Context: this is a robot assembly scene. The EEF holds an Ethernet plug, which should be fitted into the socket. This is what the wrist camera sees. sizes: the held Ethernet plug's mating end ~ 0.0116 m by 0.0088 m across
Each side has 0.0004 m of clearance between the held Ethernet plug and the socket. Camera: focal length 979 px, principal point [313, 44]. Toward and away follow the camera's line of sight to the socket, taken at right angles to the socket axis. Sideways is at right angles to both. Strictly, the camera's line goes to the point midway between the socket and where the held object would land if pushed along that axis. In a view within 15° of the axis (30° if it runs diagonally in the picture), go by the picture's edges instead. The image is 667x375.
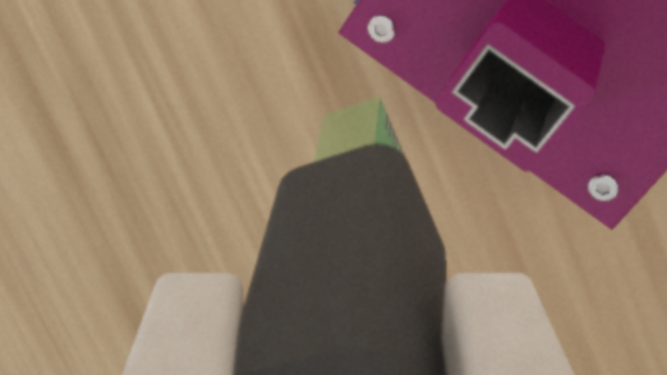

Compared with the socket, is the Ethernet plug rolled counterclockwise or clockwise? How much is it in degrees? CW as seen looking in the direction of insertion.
Clockwise, 37°
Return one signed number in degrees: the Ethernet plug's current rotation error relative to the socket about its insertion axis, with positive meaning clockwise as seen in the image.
37
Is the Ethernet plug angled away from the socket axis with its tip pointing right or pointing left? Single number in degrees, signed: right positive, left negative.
-14
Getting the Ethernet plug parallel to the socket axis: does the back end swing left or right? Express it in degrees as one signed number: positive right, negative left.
-14
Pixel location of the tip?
[371, 148]
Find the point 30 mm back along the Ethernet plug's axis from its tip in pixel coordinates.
[350, 317]
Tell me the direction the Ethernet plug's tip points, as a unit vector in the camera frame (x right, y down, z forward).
[0.11, -0.37, 0.92]
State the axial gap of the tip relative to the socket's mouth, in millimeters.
21.1 mm
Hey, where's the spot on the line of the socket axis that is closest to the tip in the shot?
[482, 165]
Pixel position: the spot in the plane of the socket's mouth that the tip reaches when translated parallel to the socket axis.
[417, 85]
